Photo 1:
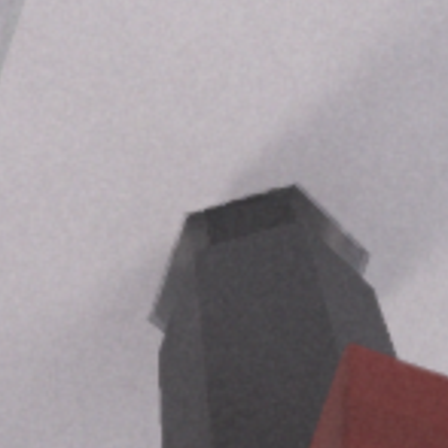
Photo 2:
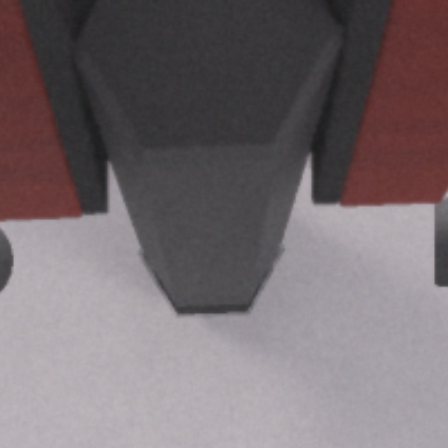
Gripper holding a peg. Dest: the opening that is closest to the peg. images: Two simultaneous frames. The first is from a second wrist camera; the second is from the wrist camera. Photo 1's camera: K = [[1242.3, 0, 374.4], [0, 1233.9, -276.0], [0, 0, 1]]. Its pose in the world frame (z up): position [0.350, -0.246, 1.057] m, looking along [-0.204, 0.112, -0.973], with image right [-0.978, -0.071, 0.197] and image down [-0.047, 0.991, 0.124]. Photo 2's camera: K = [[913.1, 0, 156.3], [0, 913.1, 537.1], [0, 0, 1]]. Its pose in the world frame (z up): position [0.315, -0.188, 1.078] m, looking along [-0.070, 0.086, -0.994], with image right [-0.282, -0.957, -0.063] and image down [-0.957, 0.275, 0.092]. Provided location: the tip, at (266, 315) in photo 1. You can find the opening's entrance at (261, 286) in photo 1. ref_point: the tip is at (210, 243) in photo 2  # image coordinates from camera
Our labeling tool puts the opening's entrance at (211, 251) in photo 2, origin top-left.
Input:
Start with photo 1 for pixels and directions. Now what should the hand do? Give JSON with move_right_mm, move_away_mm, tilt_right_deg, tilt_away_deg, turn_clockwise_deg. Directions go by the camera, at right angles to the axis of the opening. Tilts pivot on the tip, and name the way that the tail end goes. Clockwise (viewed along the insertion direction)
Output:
{"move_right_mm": 0.0, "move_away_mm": 0.0, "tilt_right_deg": 0, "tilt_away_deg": 0, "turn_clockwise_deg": 0}
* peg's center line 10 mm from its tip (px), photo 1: (284, 408)
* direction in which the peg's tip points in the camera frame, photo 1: [-0.20, -0.12, 0.97]
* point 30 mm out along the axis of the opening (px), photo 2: (209, 169)
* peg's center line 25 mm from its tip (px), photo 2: (209, 174)
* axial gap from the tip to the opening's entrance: 4 mm
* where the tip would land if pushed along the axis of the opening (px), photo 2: (211, 251)
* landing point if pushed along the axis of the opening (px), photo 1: (261, 286)
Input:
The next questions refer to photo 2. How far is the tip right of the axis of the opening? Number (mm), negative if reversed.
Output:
0
